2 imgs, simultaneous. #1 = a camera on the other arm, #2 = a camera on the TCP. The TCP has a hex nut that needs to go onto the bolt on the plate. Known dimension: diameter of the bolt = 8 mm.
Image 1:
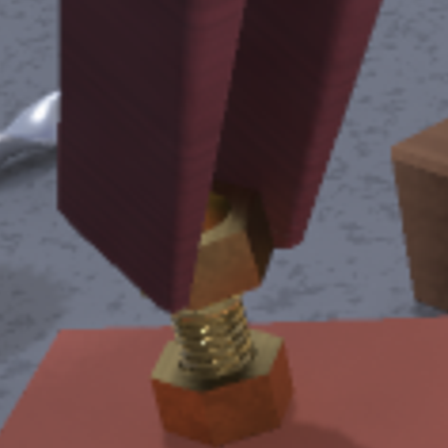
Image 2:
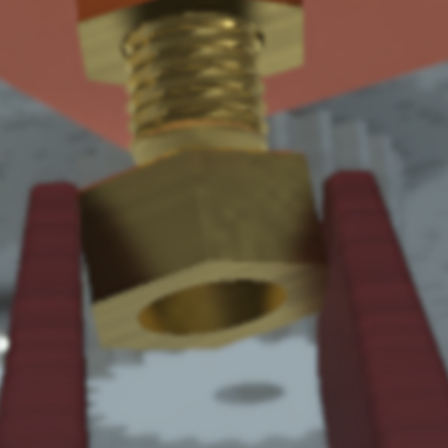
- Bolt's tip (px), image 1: (203, 297)
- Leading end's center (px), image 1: (209, 273)
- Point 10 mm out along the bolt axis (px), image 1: (183, 209)
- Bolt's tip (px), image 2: (199, 155)
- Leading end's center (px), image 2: (191, 194)
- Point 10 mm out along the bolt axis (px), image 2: (210, 321)
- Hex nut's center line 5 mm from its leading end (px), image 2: (206, 277)
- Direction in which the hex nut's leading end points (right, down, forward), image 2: [-0.17, -0.89, 0.43]
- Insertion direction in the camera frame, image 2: [-0.05, -0.90, 0.43]
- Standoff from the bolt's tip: 3 mm
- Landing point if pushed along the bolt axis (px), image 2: (188, 148)
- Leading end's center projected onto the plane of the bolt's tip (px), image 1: (215, 297)
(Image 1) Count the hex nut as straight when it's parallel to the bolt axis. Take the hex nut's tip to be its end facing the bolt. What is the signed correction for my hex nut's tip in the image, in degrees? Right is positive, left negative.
-5.0°
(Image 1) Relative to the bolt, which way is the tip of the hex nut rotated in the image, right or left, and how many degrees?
Right, 5.0 degrees
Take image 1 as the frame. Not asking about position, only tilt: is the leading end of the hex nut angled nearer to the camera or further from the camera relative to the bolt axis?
Further
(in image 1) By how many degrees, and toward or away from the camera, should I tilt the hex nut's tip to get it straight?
4.0 degrees, toward the camera.
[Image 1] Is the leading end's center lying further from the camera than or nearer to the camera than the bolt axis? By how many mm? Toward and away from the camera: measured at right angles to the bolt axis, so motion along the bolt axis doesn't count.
0 mm
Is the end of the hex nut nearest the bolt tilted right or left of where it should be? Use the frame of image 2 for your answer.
left
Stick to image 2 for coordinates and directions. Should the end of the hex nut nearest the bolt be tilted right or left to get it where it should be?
right
